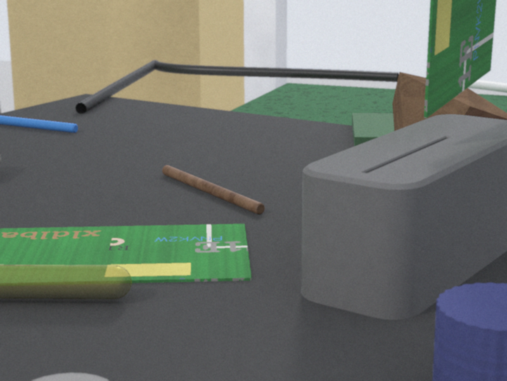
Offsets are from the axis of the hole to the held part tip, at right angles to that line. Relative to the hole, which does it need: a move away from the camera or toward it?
toward
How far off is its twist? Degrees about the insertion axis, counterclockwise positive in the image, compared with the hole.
+3
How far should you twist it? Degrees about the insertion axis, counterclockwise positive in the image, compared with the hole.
-3
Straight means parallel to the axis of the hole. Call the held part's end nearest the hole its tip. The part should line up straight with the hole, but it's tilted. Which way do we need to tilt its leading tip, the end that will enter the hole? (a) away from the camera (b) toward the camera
b
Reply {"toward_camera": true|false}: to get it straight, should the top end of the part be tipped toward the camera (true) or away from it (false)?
{"toward_camera": false}
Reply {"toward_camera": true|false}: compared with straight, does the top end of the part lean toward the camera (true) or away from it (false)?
{"toward_camera": true}
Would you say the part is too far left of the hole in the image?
No
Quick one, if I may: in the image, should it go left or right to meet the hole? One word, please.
left
